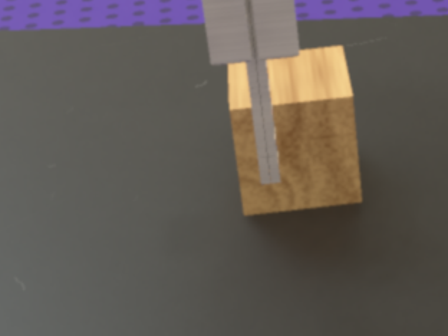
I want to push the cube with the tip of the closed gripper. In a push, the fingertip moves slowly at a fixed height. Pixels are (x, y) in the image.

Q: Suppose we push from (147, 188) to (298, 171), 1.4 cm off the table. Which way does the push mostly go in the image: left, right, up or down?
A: right

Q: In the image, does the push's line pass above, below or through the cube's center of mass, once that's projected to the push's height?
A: Below it

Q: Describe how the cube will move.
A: It slides, and turns counterclockwise by about 25° (seen from above).
